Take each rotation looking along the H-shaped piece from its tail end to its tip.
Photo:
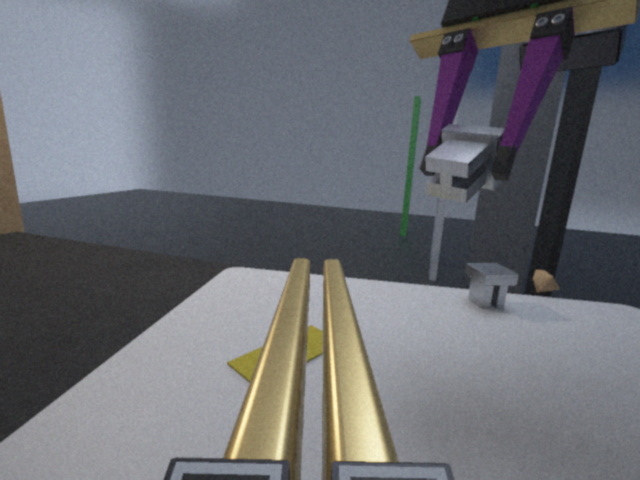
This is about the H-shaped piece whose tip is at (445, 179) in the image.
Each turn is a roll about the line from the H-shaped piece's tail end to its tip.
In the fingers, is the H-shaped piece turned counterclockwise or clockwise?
Counterclockwise
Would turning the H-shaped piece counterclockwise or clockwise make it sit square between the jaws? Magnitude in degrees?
Clockwise, 5°
